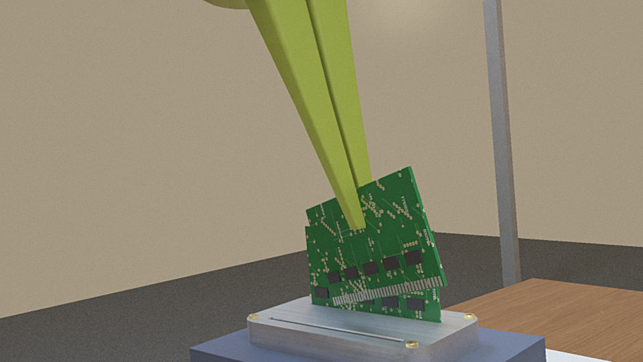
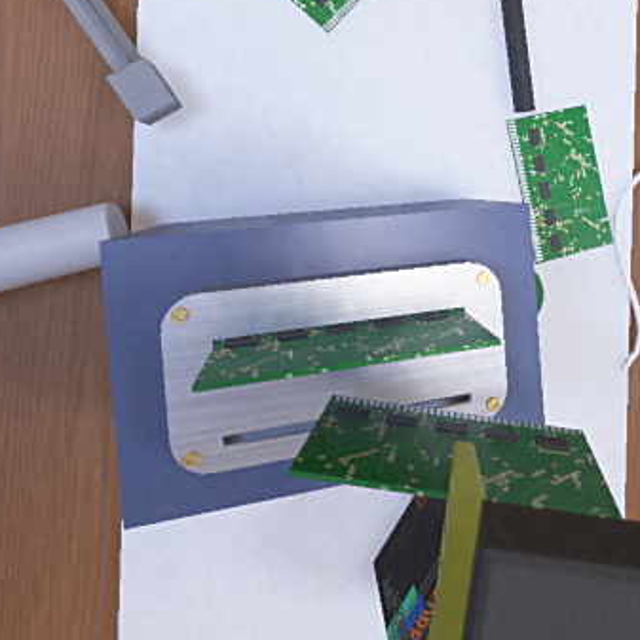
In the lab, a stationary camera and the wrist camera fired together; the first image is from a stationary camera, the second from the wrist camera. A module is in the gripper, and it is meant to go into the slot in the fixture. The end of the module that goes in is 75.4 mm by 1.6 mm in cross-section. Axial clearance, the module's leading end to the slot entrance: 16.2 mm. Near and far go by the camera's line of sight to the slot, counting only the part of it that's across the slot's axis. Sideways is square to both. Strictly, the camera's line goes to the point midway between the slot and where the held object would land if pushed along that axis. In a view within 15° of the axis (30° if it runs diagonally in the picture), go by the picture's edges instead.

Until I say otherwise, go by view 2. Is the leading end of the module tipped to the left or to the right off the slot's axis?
Right
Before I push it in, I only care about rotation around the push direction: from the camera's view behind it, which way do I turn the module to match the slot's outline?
Counterclockwise
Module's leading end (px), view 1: (384, 297)
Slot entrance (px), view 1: (330, 328)
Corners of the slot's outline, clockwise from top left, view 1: (269, 318), (273, 317), (401, 339), (397, 341)
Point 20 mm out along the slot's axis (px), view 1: (326, 282)
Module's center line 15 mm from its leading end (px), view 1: (373, 261)
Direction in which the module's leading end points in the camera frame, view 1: [0.28, 0.95, -0.11]
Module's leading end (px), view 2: (457, 414)
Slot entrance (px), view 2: (353, 418)
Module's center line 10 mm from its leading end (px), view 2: (457, 429)
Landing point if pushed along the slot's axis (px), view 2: (445, 396)
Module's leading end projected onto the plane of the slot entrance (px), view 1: (387, 336)
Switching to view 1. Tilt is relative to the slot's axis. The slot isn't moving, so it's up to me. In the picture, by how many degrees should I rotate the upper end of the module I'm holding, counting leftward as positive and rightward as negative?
-11°
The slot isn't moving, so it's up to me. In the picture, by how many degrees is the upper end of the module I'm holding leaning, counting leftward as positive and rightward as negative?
11°
